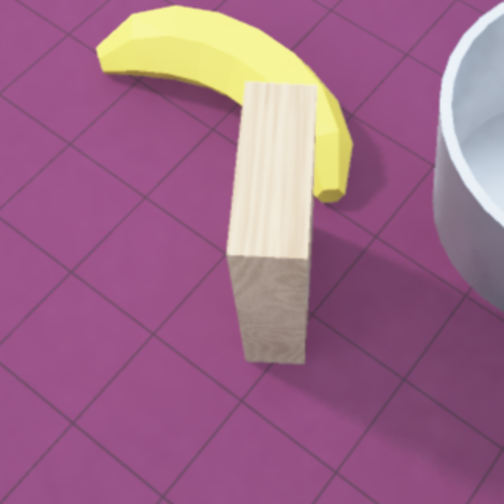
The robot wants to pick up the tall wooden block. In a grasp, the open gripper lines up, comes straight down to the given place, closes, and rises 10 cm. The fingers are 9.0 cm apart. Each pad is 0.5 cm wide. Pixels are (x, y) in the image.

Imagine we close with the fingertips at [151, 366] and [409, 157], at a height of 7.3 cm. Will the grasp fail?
Yes
